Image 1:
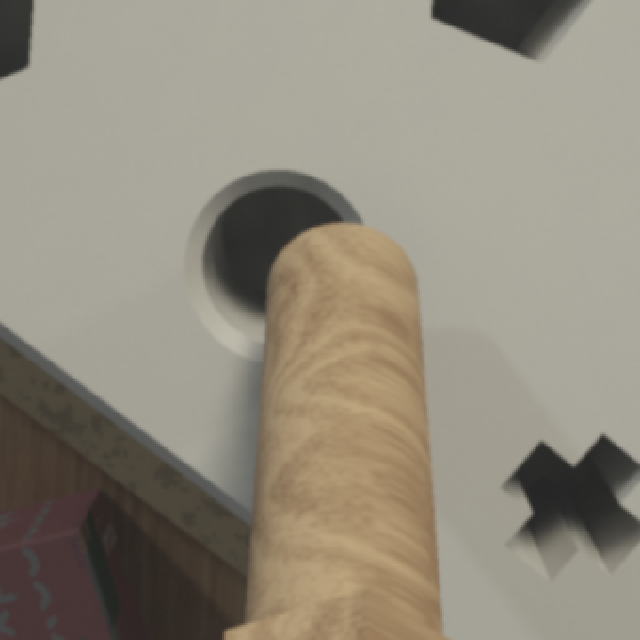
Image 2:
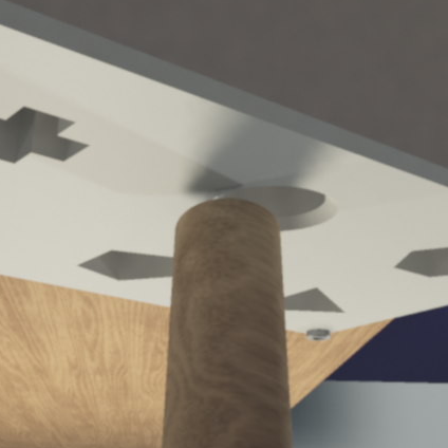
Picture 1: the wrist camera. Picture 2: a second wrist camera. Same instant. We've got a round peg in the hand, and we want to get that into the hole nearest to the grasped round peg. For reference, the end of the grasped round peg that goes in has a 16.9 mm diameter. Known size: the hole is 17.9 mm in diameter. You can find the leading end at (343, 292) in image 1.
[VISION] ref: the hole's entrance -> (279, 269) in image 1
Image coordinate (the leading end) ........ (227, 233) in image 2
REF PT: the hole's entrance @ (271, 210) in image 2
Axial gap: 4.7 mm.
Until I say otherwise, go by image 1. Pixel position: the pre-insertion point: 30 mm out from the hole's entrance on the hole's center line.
(269, 311)
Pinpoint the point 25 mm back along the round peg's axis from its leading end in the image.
(343, 420)
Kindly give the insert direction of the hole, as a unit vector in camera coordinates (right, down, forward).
[-0.01, -0.37, 0.93]
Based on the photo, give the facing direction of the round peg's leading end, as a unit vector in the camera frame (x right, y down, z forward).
[0.00, -0.68, 0.74]
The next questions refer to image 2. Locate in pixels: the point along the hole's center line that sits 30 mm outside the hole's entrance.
(275, 403)
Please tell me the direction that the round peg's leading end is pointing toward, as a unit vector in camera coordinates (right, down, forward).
[0.00, -0.65, 0.76]
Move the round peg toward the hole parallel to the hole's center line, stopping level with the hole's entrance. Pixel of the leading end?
(227, 205)
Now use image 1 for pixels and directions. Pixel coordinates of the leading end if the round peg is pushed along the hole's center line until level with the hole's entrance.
(342, 286)
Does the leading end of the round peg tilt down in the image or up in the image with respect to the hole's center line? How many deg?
21 deg up
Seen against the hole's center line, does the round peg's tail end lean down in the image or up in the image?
down
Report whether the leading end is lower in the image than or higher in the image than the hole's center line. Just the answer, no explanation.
lower
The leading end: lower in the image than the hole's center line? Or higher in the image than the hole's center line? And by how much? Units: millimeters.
2.0 mm lower
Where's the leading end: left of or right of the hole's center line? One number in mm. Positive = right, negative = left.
7.2
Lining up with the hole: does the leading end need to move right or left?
left
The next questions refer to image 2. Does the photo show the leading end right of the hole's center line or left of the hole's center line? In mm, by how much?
7.2 mm left
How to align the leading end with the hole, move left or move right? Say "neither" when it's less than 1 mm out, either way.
right
